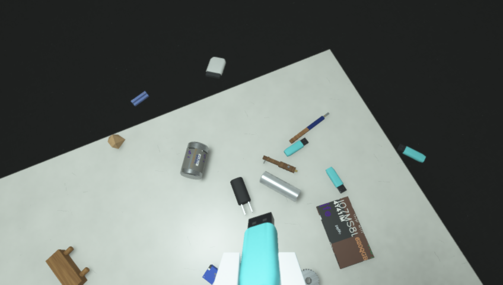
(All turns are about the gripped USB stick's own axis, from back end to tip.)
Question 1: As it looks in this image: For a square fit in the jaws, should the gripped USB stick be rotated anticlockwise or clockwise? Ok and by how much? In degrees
20° clockwise

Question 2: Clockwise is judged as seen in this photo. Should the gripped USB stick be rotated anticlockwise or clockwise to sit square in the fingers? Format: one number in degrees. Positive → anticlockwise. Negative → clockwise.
-20

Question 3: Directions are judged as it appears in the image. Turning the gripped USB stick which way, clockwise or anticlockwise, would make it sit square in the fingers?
Clockwise

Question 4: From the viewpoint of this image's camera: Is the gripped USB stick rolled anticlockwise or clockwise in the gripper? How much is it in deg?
20° anticlockwise
